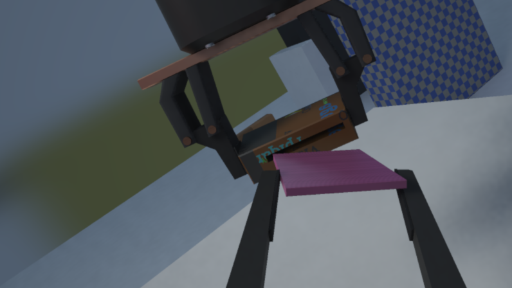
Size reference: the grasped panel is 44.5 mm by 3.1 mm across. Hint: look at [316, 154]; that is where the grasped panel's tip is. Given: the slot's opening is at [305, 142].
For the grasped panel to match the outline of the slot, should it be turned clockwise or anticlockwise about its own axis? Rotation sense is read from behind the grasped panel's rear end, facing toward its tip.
Anticlockwise

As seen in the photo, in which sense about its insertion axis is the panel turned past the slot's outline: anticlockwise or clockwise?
clockwise

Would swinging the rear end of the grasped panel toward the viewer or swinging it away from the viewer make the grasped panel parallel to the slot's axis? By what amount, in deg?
Away, 13°

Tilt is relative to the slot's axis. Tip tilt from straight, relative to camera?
13° away from the camera.

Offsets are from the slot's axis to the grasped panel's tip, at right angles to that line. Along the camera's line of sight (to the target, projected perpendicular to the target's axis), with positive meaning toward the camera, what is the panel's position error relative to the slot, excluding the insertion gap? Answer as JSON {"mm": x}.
{"mm": -2.6}

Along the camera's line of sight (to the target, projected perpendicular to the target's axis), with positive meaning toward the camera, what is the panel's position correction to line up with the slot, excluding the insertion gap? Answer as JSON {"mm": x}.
{"mm": 2.6}

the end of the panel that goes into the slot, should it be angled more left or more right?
right

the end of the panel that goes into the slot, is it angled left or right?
left
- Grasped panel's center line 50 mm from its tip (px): [334, 174]
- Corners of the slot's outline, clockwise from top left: [265, 156], [342, 122], [345, 128], [268, 162]
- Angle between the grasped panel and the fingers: 22°
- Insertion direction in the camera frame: [-0.04, -0.33, 0.94]
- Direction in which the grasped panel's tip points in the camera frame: [-0.14, -0.10, 0.99]
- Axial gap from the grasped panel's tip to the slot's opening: 11.4 mm
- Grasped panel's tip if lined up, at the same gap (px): [305, 150]
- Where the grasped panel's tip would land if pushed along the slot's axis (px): [315, 145]
